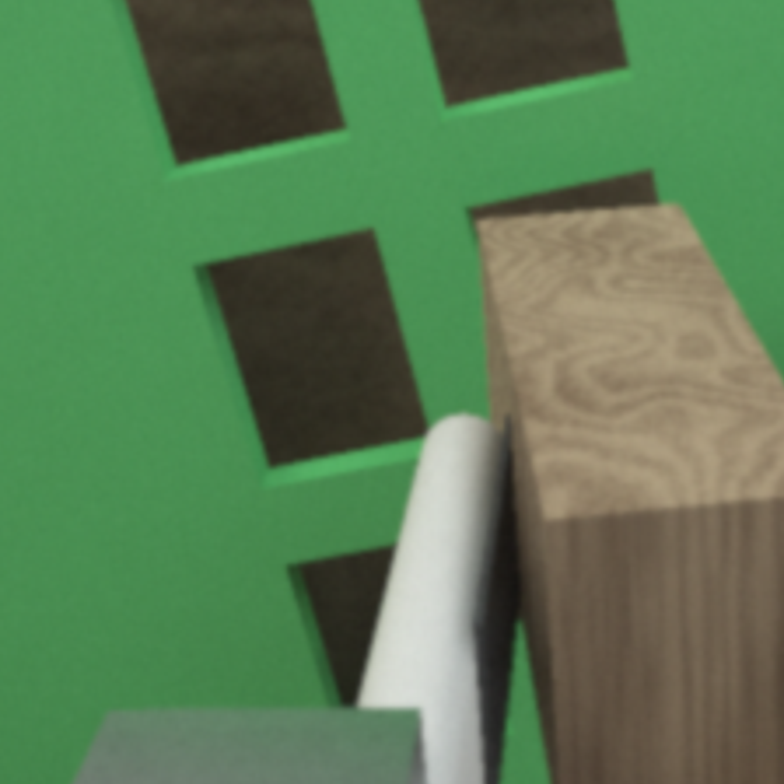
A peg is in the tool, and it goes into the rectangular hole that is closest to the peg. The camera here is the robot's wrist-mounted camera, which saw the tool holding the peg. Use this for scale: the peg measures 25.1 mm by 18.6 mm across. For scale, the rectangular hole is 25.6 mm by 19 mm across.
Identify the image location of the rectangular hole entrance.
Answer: x=585, y=305
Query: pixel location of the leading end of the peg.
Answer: x=584, y=338
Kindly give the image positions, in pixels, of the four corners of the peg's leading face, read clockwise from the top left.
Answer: x=477, y=220, x=678, y=204, x=684, y=449, x=493, y=467
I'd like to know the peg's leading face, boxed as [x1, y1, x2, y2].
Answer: [477, 204, 684, 467]
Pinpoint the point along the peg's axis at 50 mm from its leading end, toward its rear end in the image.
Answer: x=686, y=640
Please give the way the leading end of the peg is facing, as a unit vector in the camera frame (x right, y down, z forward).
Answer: [-0.11, -0.30, 0.95]
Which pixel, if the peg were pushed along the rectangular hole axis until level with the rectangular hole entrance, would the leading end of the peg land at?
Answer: x=584, y=292
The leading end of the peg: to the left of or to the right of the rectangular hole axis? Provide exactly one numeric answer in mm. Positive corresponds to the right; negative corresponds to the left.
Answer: 0
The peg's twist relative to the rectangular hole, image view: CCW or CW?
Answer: CW
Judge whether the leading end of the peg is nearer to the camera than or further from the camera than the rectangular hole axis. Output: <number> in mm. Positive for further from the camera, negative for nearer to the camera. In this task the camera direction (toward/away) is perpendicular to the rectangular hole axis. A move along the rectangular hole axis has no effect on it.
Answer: -1
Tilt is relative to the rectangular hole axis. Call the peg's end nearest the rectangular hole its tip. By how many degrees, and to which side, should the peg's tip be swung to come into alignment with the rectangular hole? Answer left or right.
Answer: 8 degrees, right
